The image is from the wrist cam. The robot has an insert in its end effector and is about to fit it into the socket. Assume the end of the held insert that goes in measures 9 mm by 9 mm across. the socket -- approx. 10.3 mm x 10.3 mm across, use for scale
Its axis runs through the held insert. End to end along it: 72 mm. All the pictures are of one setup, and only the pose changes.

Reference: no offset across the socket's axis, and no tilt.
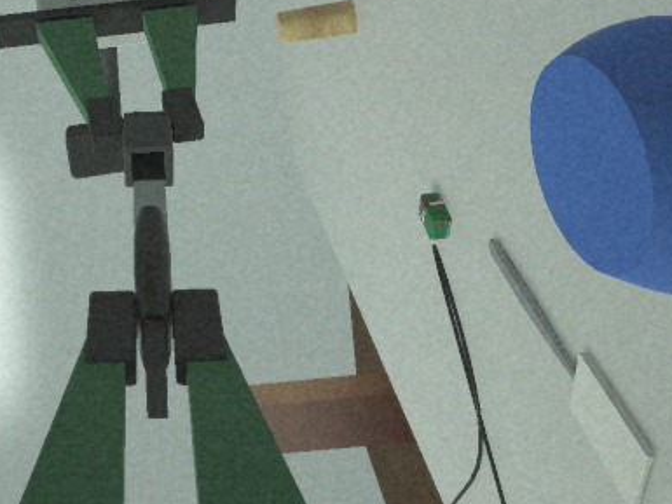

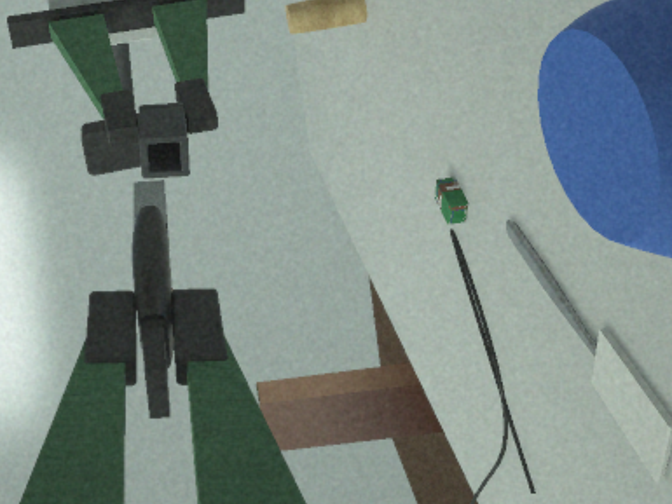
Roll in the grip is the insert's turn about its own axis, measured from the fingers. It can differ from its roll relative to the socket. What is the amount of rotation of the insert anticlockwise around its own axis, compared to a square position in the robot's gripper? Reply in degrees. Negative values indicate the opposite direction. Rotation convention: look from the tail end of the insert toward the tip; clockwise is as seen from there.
3

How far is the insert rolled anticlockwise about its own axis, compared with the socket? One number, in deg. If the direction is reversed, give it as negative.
1
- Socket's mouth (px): (164, 157)
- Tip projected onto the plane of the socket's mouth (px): (148, 158)

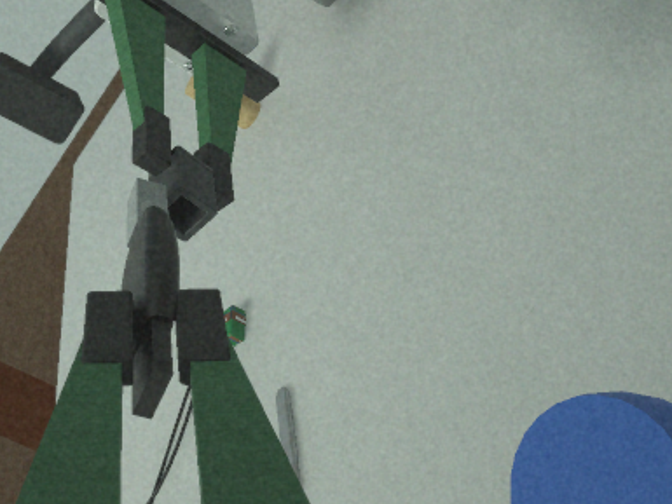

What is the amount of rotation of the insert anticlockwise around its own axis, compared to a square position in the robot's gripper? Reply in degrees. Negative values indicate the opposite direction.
-20

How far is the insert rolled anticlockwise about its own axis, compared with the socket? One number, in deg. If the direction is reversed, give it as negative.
21
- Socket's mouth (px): (182, 215)
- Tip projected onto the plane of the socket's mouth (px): (146, 190)

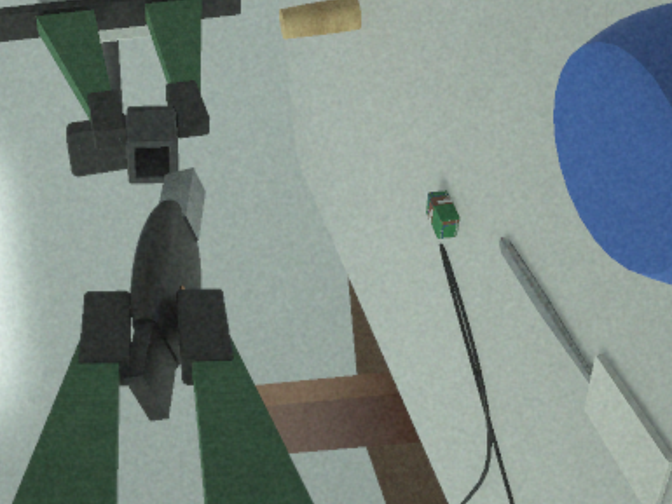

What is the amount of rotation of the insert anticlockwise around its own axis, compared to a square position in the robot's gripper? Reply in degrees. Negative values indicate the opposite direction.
22

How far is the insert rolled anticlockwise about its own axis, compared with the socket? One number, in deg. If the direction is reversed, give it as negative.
22
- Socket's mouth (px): (152, 162)
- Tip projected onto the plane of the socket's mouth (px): (183, 165)

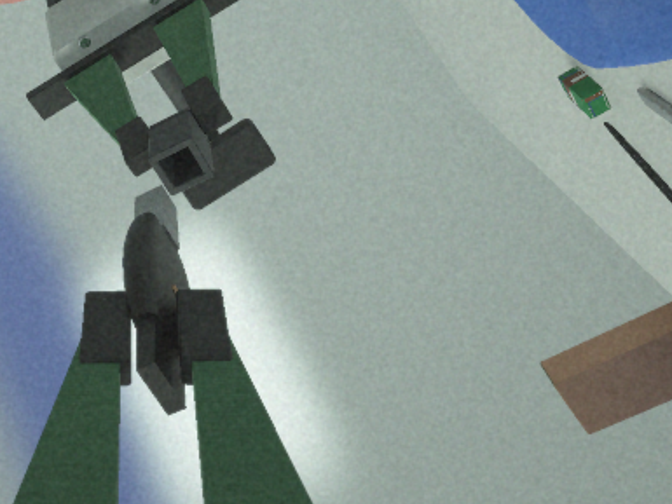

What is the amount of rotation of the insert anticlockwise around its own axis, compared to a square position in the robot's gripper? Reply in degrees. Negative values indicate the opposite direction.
27

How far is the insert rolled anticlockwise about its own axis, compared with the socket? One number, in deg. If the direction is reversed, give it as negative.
-1
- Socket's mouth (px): (181, 167)
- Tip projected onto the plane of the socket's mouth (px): (156, 184)

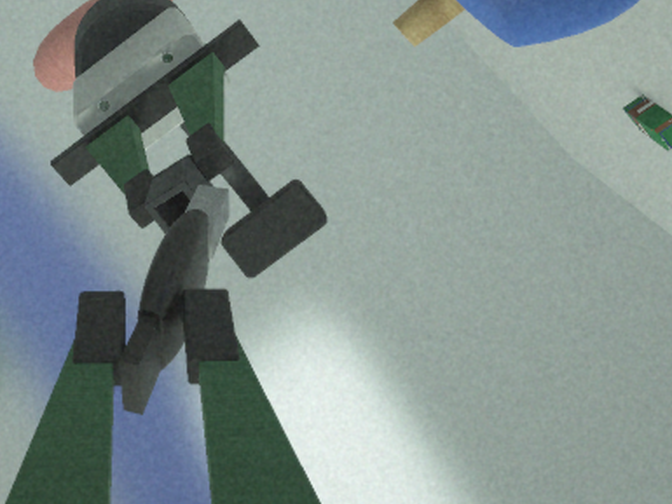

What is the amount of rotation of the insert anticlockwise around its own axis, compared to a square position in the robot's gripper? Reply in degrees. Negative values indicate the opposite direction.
2

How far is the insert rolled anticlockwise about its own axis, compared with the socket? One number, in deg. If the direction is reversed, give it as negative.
-35
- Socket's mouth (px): (178, 212)
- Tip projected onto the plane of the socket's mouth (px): (214, 193)

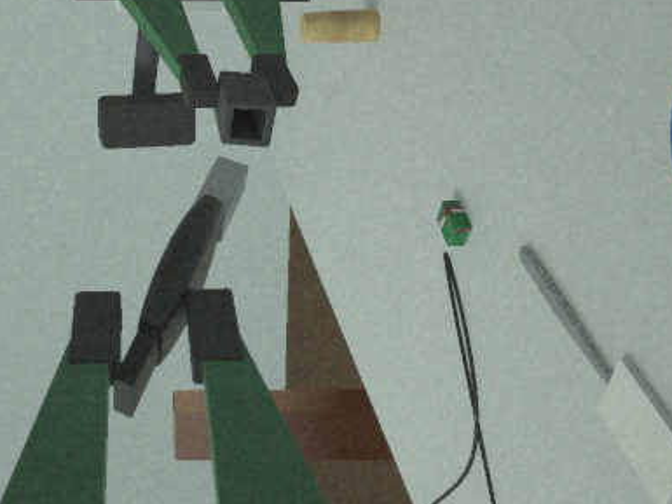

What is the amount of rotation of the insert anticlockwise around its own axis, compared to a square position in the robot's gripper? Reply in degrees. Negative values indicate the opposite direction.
-4

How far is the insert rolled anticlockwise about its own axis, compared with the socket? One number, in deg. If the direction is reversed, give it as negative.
1
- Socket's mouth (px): (248, 124)
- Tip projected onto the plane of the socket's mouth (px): (222, 129)
